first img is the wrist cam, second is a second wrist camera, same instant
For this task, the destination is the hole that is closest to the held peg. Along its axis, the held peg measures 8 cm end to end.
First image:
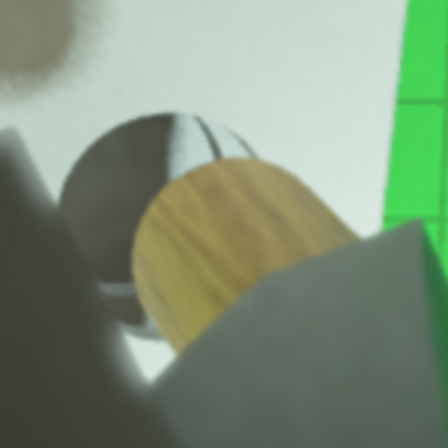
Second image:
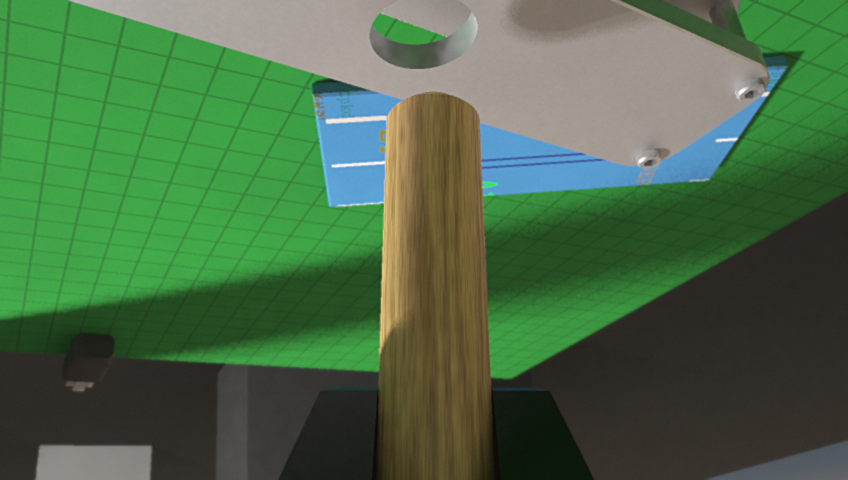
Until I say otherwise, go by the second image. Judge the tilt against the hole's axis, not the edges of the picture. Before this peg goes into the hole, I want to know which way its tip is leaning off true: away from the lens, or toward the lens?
Away from the lens

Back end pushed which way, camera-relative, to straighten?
Away from the camera.

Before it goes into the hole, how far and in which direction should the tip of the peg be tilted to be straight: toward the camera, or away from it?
2° toward the camera

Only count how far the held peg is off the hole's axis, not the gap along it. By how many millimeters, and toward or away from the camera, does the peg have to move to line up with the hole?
1.7 mm toward the camera.

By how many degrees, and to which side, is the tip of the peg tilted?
6° to the right

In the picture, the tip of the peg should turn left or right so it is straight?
left
